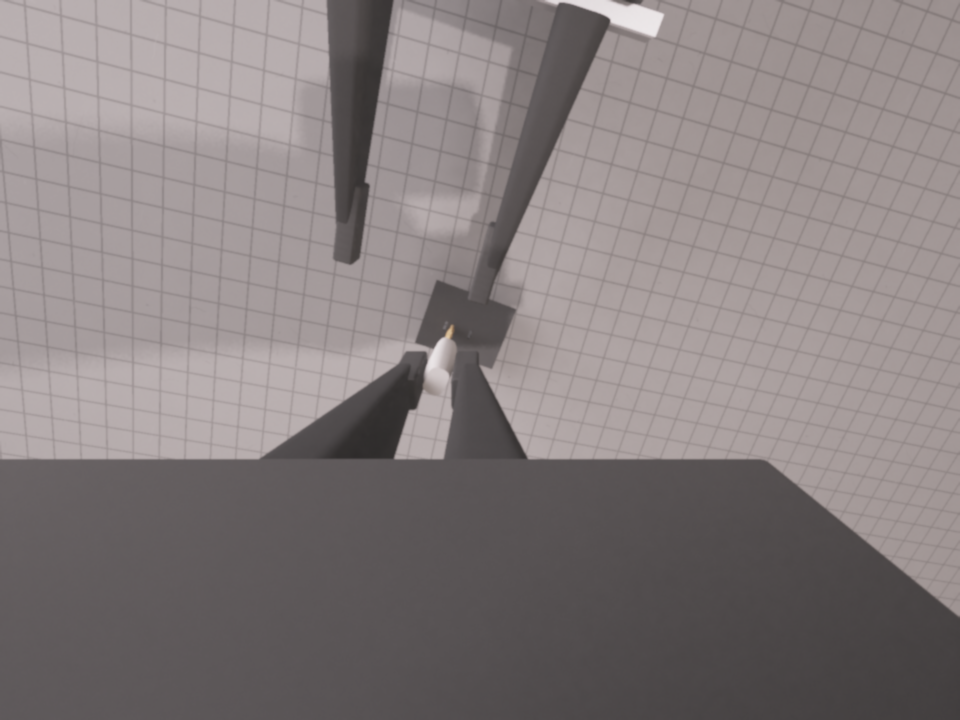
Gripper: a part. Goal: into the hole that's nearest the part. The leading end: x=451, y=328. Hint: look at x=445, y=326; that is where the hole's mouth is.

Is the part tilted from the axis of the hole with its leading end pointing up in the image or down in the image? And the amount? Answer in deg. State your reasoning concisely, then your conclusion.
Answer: Leading end at x=451, y=328
50 mm back along its center line: x=441, y=362
If it were straight, that would be at x=450, y=365
The difference has a component of 3.5 px up in the image
At about 2.87 px/mm, that's 3.5 / 2.87 = 1.2 mm
Its rear end leans asin(1.2 / 50) = 1° that way, so its leading end points down in the image
=> down, 1 degree
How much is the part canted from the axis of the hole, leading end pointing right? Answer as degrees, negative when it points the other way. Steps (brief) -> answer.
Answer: Leading end at x=451, y=328
50 mm back along its center line: x=441, y=362
If it were straight, that would be at x=450, y=365
The difference has a component of 9.0 px left
At about 3.04 px/mm, that's 9.0 / 3.04 = 3.0 mm
Its rear end leans asin(3.0 / 50) = 3° that way, so its leading end points right
=> 3
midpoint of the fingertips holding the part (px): x=442, y=364
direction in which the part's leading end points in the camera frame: [0.00, -0.29, 0.96]
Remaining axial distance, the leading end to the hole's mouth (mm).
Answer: Hard to tell from nearly end-on: probably 0 to 6 mm. A side view would help.
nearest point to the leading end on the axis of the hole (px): x=445, y=326
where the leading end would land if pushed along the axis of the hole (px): x=451, y=328
